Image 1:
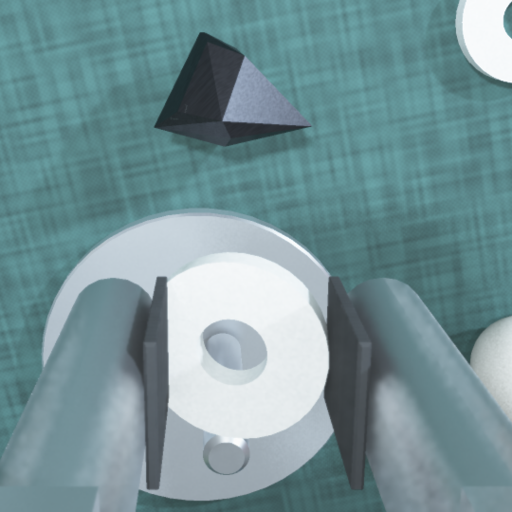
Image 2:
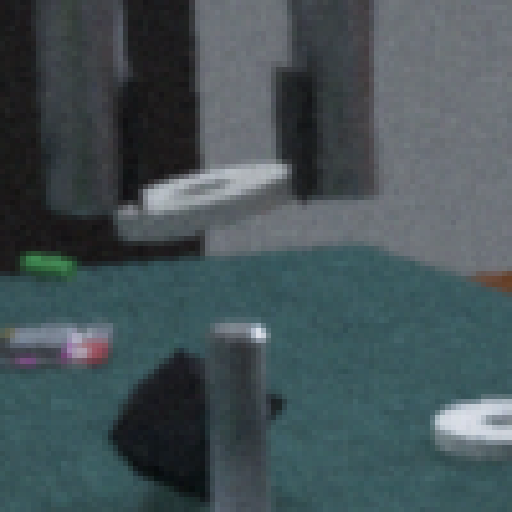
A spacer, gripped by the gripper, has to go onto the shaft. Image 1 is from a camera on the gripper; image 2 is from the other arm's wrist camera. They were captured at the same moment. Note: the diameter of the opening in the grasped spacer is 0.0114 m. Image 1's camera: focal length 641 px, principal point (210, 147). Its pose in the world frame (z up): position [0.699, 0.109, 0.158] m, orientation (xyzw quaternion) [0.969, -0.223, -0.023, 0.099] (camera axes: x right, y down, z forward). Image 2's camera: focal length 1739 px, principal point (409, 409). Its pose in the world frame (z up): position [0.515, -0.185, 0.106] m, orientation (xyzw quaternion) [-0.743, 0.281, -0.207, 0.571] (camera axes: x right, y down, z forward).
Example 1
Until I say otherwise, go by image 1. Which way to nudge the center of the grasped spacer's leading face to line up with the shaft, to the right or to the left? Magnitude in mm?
Left, 2.9 mm
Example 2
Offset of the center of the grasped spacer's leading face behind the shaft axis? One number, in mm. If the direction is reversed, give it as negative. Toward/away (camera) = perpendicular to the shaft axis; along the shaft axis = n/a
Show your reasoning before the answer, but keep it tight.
Image 1: leading end at (236, 338), shaft at (226, 458)
Image 2: leading end at (207, 215), shaft at (234, 327)
Let g be the gap along the axis, d the offset away from image 1's camera, and s the offset to the right in image 1
s ≈ 2.9 mm
In image 1 it looks -17.8 mm out along the axis: 0.61 g + 0.79 d - 0.01 s = -17.8
In image 2 it looks 19.2 mm out along the axis: 0.98 g - 0.21 d + 0.04 s = 19.2
Solving: g = 12.6 mm, d = -32.2 mm
Answer: -32.2
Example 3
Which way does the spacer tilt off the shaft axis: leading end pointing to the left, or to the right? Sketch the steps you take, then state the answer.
Leading end at (236, 338)
10 mm back along its center line: (225, 370)
If it were straight, that would be at (239, 371)
The difference has a component of 13.2 px to the left
At about 6.63 px/mm, that's 13.2 / 6.63 = 2.0 mm
Its tail end leans asin(2.0 / 10) = 12° that way, so its leading end points to the right
Answer: Right
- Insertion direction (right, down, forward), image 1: [0.00, -0.20, 0.98]
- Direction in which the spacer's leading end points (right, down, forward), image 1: [0.20, -0.19, 0.96]
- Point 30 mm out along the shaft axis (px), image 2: (226, 131)
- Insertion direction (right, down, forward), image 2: [0.01, 0.96, 0.26]
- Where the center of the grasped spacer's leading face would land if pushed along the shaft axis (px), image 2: (210, 288)
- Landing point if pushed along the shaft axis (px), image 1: (233, 305)
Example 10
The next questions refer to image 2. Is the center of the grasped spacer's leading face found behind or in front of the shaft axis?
Behind
